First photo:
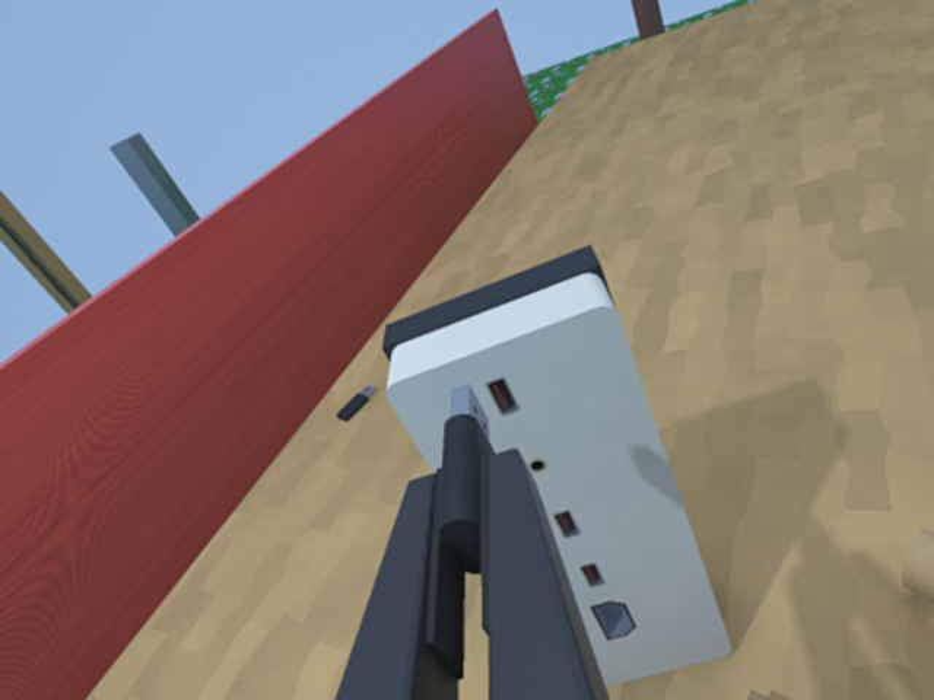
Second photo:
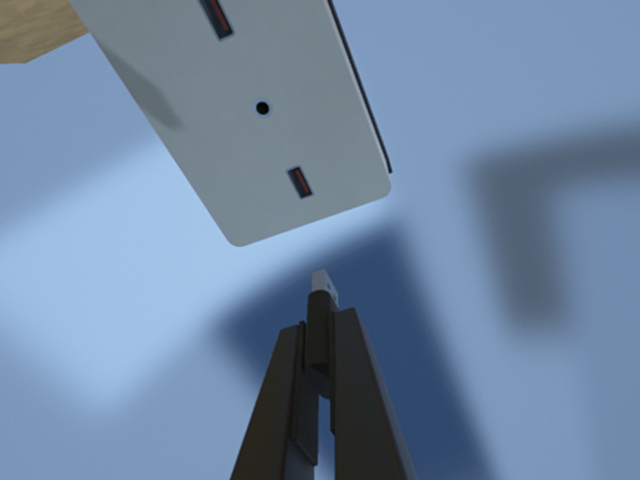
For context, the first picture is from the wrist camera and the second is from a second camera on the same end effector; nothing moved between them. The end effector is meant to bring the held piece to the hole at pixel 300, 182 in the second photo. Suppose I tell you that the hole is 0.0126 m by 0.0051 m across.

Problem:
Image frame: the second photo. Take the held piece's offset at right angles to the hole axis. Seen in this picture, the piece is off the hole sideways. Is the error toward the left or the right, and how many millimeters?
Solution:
Toward the right, 12.5 mm
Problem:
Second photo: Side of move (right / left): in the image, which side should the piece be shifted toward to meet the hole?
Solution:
Left
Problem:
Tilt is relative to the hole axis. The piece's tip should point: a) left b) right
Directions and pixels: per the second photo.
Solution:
b
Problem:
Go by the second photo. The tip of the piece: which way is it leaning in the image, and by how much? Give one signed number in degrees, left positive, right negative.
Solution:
2°
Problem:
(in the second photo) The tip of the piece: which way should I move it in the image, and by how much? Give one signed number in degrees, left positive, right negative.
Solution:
-2°
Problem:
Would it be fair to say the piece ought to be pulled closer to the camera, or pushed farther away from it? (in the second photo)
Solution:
pulled
